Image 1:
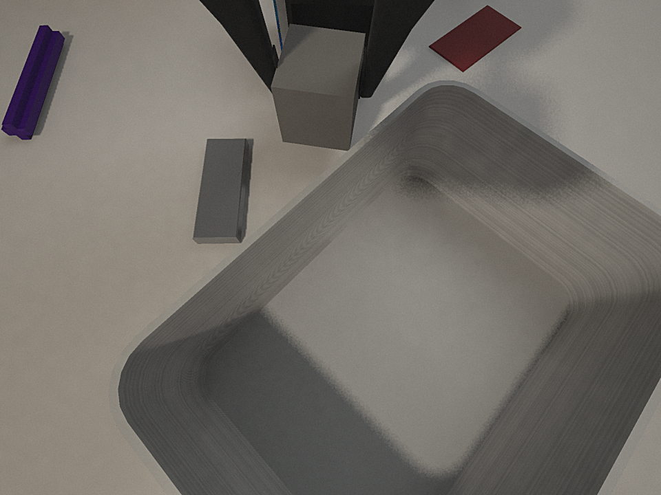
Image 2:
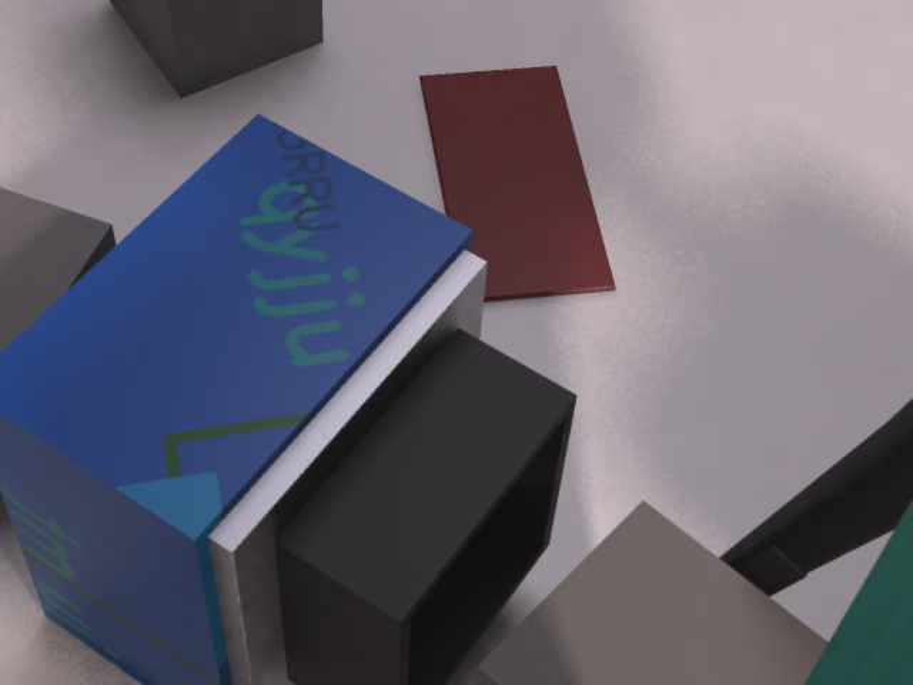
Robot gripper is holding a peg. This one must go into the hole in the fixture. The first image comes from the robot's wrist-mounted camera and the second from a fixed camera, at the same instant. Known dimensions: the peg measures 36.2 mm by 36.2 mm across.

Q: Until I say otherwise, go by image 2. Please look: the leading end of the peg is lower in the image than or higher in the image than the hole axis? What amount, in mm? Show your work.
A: Leading end at (551, 636), hole at (484, 578)
Gap along the axis ≈ 13.7 mm
Pushed straight in, it lands at (475, 589)
Its miss has a component of 13.5 px toward the bottom of the picture
Scale that way ≈ 6.58 px/mm
Offset = 13.5 / 6.58 = 2.1 mm
Final answer: Lower, 2.1 mm
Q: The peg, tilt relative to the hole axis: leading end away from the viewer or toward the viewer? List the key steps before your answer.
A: If it were straight, the peg would be seen about 81° from end-on
It's seen about 77° from end-on
Its tail end leans 81 - 77 = 4° toward the viewer, so its leading end points away from the viewer
Final answer: Away
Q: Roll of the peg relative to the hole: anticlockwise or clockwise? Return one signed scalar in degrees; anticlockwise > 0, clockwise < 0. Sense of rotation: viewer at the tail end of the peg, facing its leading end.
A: 0
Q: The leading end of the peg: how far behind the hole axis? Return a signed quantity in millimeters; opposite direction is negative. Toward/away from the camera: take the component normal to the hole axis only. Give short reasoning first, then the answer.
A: Image 2: leading end at (551, 636), hole at (484, 578)
Image 1: leading end at (327, 62), hole at (332, 44)
Let g be the gap along the axis, d the offset away from image 2's camera, and s the offset downward in image 2
s ≈ 2.0 mm
In image 2 it looks 13.1 mm out along the axis: 0.98 g + 0.21 d = 13.1
In image 1 it looks 8.2 mm out along the axis: 0.61 g + 0.71 d + 0.35 s = 8.2
Solving: g = 13.6 mm, d = -1.1 mm
Final answer: -1.1
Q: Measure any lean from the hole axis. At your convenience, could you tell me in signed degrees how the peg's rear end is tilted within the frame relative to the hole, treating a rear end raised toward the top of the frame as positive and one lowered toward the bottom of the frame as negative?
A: -8°
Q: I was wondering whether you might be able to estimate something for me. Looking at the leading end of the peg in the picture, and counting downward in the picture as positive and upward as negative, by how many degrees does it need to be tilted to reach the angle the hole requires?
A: +8°
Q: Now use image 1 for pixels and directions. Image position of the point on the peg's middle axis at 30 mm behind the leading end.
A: (317, 106)
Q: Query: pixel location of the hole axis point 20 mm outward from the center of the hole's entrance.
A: (332, 71)
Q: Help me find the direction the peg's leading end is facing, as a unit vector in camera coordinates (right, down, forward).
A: [0.15, -0.93, 0.35]
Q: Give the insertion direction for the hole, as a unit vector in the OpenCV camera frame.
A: [0.01, -0.94, 0.35]
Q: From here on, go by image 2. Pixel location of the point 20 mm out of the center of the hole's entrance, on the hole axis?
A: (595, 648)
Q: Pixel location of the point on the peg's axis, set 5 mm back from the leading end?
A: (577, 658)
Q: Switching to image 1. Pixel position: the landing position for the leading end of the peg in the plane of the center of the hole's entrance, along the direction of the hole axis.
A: (328, 43)
